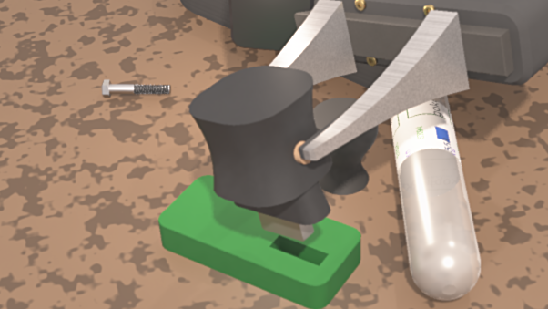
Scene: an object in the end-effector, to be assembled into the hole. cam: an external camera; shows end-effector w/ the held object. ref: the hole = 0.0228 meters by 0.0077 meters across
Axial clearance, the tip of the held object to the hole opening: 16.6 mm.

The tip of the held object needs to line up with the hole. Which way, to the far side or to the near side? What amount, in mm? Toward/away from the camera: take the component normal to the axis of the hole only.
Far side, 6.7 mm
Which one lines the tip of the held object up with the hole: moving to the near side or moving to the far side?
Far side
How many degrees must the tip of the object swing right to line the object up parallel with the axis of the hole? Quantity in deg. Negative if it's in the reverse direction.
-11
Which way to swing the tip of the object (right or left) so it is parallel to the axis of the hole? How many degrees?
Left, 11°
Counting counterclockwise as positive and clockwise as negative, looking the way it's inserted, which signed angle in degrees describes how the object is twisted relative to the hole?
-9°
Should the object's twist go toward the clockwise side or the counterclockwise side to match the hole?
counterclockwise
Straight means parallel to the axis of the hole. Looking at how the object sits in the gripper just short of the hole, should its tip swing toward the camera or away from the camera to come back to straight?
Its tip should swing 9° away from the camera.
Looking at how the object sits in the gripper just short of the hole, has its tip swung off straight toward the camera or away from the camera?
Its tip has swung 9° toward the camera.
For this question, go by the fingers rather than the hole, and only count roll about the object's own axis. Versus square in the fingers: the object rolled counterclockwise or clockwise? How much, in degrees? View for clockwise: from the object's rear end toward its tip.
0°
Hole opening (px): (298, 250)
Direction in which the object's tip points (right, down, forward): [0.24, 0.82, 0.52]
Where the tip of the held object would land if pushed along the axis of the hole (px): (289, 262)
